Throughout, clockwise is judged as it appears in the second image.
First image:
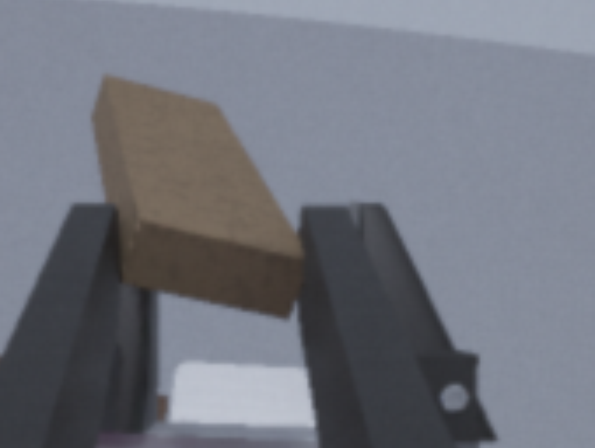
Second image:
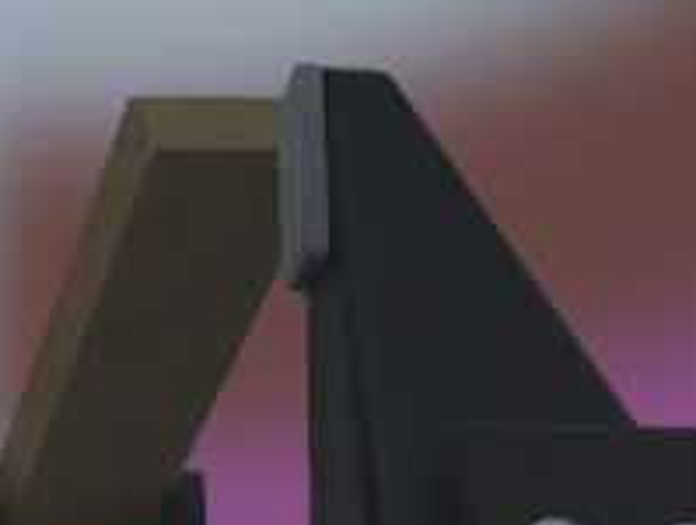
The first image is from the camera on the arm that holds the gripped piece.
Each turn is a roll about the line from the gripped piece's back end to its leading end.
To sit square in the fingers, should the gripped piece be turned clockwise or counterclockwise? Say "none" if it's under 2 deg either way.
clockwise

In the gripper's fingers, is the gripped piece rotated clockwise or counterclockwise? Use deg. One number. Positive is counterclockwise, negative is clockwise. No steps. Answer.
17.1
